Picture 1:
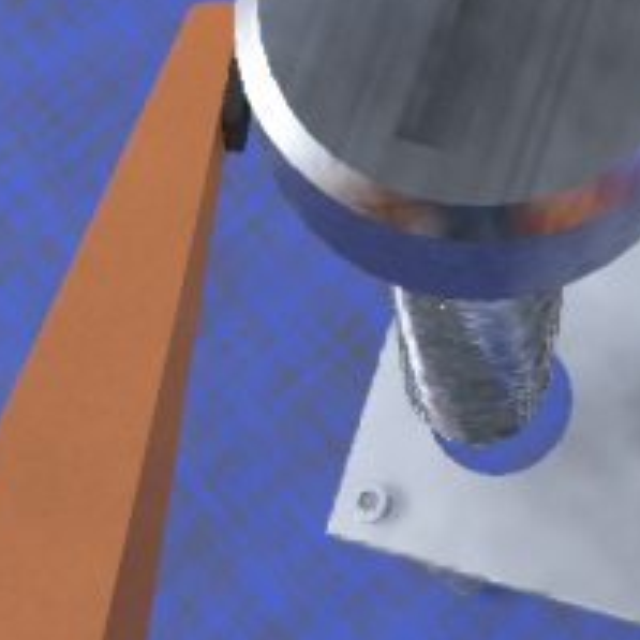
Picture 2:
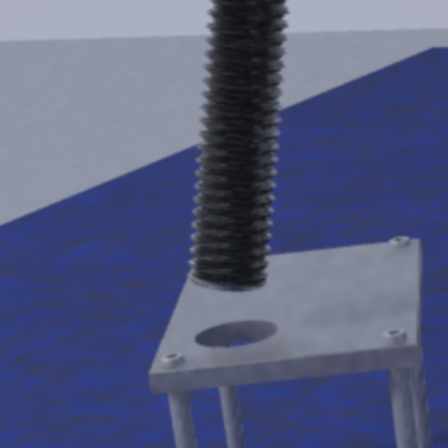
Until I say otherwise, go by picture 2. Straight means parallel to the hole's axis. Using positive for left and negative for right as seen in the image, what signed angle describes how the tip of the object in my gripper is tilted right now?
12°
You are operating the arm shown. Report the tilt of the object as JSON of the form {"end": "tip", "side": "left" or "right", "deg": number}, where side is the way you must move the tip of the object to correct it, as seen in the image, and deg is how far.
{"end": "tip", "side": "right", "deg": 12}
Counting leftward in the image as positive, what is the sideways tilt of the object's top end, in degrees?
-12°
